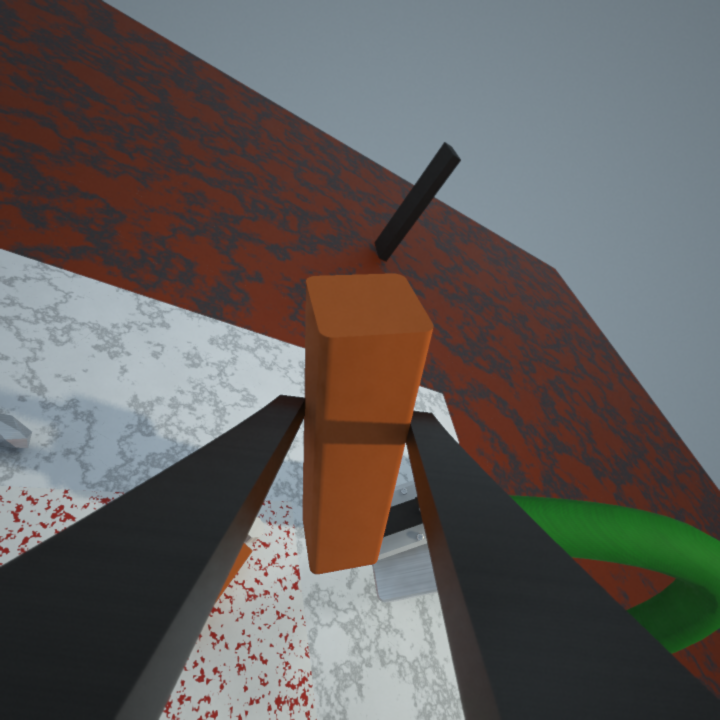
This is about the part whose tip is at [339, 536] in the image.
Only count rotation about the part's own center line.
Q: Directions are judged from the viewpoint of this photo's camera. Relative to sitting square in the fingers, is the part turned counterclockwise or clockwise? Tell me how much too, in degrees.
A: counterclockwise, 17°

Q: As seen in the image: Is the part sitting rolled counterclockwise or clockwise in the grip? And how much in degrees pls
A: counterclockwise, 17°
